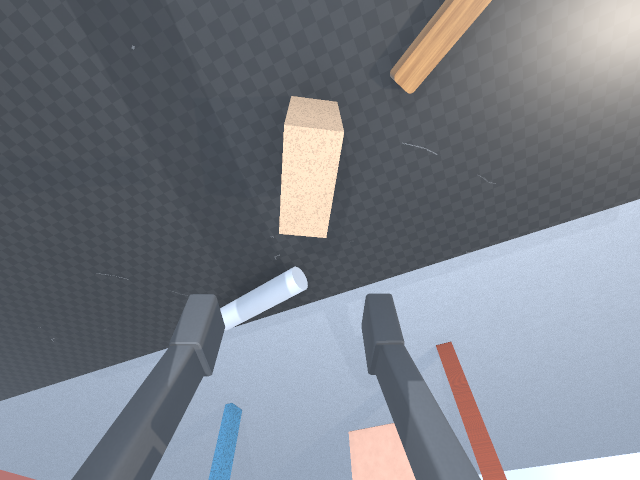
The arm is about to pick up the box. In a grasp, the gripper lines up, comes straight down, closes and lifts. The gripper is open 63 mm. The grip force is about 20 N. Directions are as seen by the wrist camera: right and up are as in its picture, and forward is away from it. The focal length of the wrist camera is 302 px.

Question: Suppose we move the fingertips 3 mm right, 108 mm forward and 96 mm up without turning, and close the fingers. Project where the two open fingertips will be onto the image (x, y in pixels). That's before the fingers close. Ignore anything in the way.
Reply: (268, 160) and (347, 160)

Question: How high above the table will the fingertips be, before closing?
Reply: 23 mm

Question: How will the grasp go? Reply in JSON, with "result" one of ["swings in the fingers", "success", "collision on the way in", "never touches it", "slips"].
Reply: {"result": "success"}

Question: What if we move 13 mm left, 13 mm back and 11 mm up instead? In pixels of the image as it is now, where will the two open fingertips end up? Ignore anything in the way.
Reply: (179, 292) and (336, 291)

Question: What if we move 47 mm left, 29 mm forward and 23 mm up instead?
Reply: (151, 255) and (268, 255)

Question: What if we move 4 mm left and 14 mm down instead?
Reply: (211, 343) and (353, 342)

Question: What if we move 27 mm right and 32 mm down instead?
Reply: (283, 382) and (424, 381)

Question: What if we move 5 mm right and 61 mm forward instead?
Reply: (259, 289) and (357, 289)

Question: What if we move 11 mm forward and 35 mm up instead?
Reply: (228, 233) and (360, 233)

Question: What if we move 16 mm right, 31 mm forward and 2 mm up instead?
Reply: (270, 295) and (385, 294)

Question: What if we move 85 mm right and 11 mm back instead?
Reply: (422, 317) and (575, 316)
